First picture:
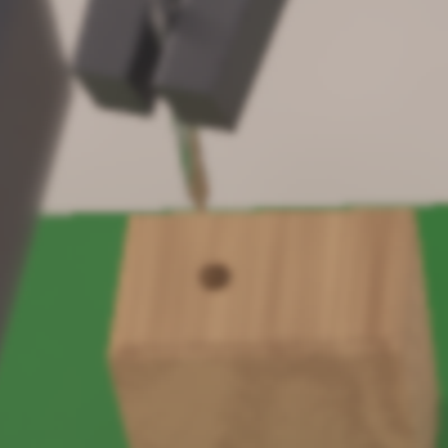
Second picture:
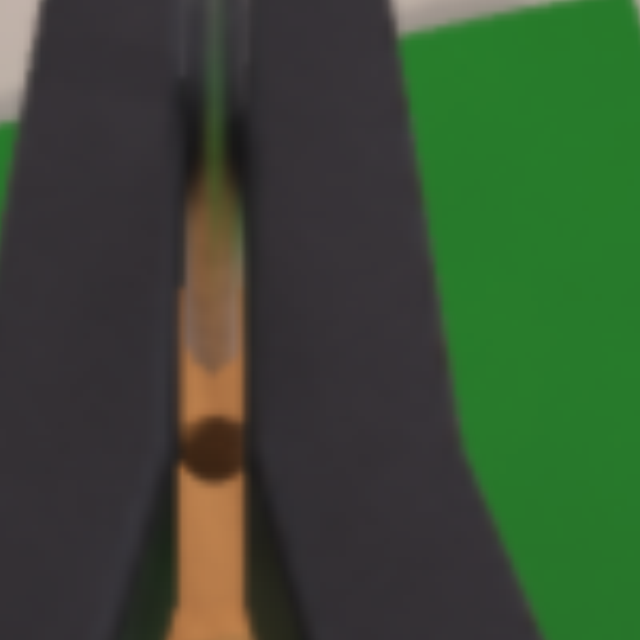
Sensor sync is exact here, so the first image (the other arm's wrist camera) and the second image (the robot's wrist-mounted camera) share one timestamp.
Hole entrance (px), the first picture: [215, 276]
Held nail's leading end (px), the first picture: [203, 212]
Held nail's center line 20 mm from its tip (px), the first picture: [176, 87]
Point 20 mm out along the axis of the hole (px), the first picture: [190, 156]
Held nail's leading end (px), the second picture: [212, 371]
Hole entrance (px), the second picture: [212, 447]
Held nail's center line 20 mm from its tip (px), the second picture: [214, 202]
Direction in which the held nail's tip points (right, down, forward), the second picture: [-0.01, 0.52, 0.85]
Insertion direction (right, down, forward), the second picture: [-0.01, 0.52, 0.85]
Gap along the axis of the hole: 11 mm
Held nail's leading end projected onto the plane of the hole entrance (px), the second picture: [212, 448]
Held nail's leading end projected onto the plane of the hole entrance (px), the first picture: [216, 276]
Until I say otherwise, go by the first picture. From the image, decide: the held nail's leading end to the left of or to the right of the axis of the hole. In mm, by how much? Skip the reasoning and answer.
0 mm
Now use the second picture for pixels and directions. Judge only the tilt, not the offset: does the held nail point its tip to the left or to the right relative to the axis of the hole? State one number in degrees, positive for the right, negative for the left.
0
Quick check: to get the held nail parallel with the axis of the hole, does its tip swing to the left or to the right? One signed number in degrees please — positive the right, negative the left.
0
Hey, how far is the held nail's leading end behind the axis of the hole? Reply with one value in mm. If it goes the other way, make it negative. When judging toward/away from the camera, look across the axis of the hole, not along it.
0
